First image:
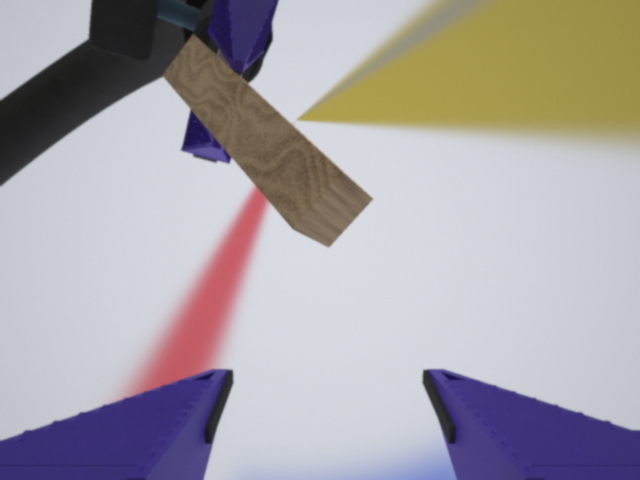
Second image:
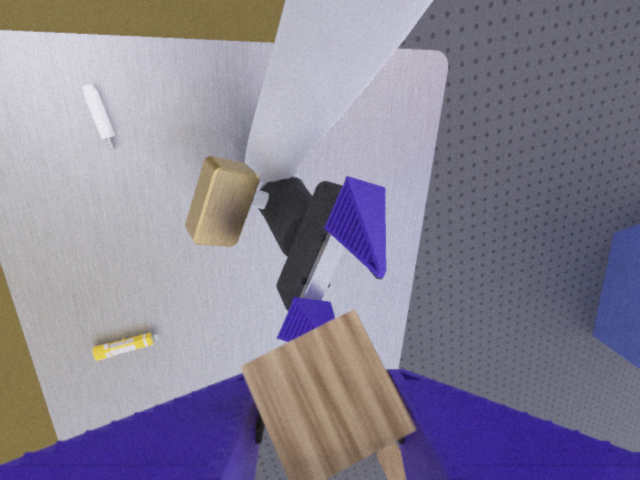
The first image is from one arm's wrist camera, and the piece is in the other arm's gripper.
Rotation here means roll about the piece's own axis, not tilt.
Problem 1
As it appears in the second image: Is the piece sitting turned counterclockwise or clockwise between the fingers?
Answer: Counterclockwise
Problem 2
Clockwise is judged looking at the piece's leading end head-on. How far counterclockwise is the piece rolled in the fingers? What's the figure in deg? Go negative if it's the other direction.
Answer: -26
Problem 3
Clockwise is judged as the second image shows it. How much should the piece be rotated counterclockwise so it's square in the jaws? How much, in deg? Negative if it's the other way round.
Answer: -26
